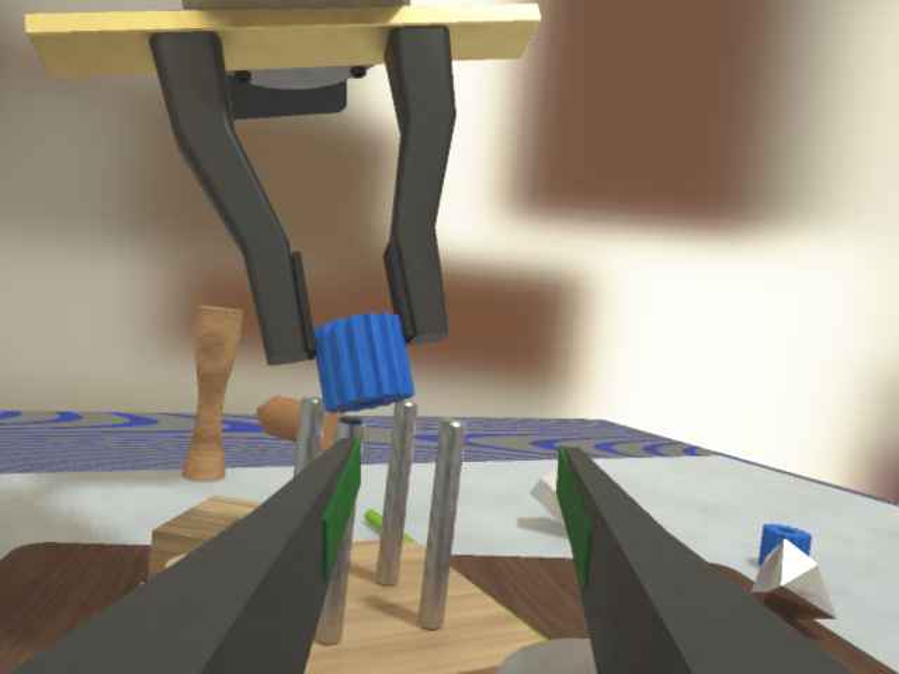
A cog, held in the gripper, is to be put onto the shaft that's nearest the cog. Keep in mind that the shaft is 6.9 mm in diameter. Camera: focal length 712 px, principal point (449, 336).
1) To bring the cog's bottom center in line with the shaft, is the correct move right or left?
Left
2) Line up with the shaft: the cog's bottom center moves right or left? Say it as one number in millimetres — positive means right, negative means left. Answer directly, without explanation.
-4
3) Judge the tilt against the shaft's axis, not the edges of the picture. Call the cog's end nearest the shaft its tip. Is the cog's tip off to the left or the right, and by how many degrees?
The right, 16°
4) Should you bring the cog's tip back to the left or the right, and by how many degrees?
The left, 16°
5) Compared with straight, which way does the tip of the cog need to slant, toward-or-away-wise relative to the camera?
Away from the camera
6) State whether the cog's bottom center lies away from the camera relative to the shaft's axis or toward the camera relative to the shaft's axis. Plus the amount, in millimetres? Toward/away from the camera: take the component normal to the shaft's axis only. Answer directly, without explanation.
Toward, 2 mm
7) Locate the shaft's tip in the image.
(351, 418)
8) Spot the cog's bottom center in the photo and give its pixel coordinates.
(370, 403)
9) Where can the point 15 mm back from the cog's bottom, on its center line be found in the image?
(359, 343)
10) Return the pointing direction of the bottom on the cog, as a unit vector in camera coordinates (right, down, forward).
[0.20, 0.96, -0.21]
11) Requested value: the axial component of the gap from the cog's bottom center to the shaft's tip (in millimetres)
4 mm
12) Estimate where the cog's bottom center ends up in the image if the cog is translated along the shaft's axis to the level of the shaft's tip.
(368, 421)
